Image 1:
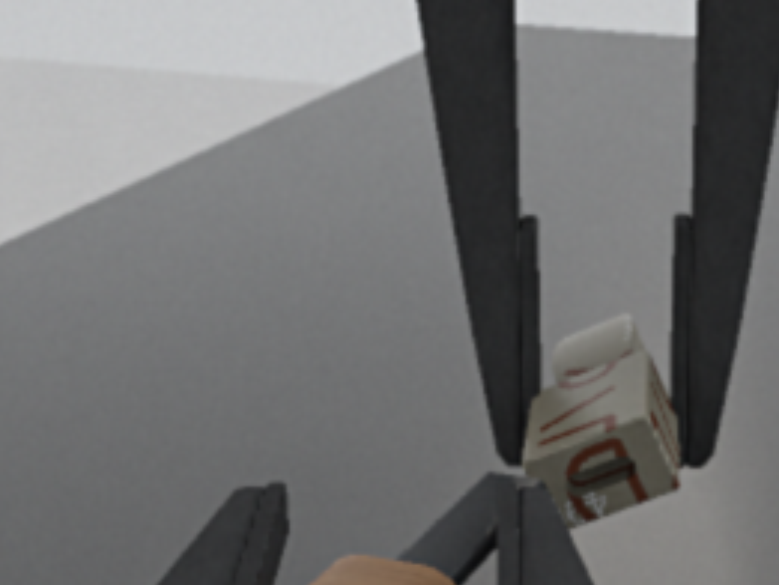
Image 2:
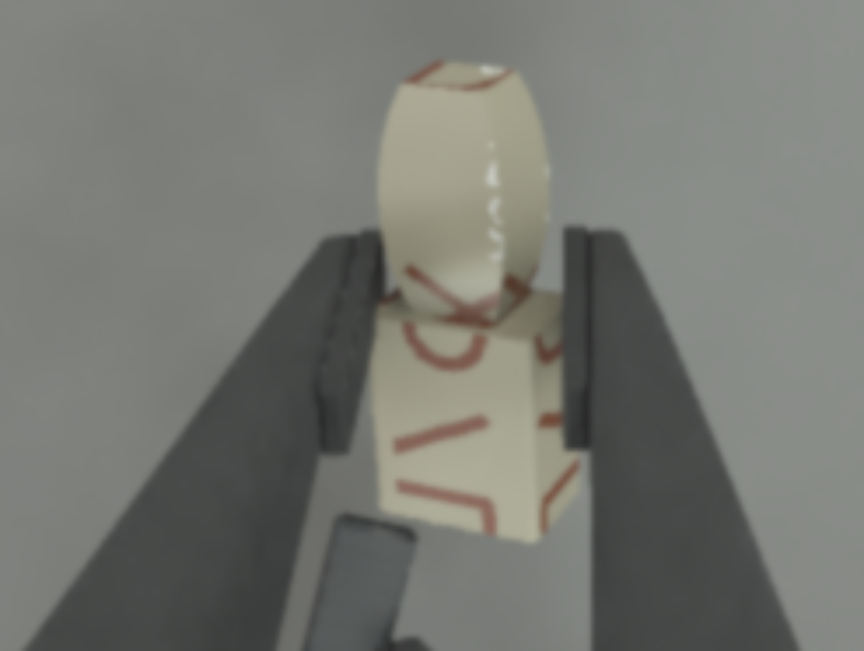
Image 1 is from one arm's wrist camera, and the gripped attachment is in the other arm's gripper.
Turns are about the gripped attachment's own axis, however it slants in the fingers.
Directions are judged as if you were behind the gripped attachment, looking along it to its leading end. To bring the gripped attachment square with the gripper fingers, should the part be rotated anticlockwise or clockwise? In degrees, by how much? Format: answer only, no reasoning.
23.1° anticlockwise
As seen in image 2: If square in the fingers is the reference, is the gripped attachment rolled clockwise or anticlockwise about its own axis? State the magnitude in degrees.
23.1° clockwise
